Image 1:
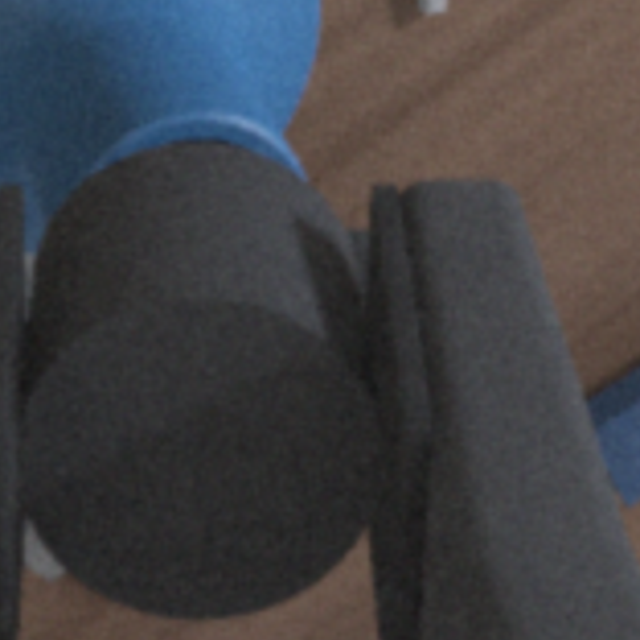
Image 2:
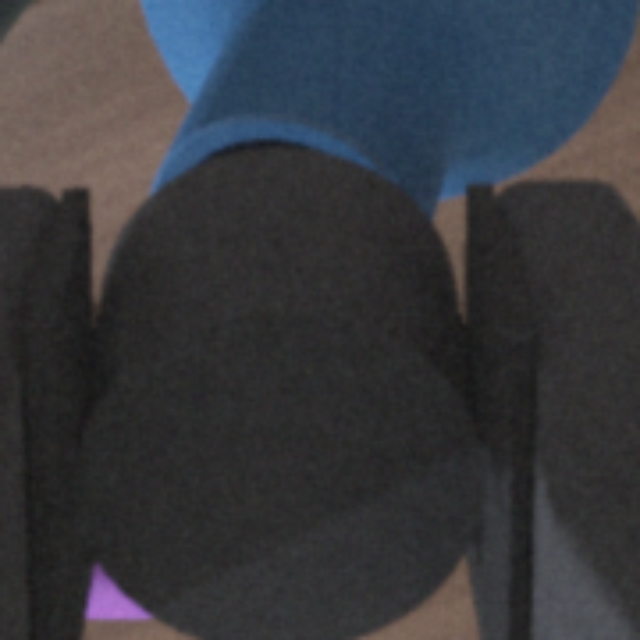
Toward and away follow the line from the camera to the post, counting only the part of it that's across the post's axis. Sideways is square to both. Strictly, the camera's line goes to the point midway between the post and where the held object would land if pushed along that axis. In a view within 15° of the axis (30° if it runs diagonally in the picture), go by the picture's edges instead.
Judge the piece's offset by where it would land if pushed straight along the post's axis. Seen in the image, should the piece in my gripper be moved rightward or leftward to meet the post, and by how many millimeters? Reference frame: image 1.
Rightward, 1.2 mm
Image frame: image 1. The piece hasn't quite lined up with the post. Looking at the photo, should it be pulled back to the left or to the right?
It should be pulled back to the right.
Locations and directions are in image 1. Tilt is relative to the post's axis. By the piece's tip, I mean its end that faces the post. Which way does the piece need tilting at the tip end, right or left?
Left
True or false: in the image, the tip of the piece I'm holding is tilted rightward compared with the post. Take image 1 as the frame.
True
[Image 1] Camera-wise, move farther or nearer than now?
Farther
